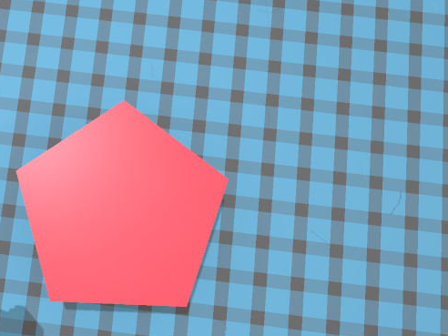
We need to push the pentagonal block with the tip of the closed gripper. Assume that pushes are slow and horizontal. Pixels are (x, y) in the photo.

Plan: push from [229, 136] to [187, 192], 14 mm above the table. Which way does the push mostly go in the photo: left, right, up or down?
down

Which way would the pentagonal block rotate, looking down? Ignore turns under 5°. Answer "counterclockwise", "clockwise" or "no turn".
clockwise
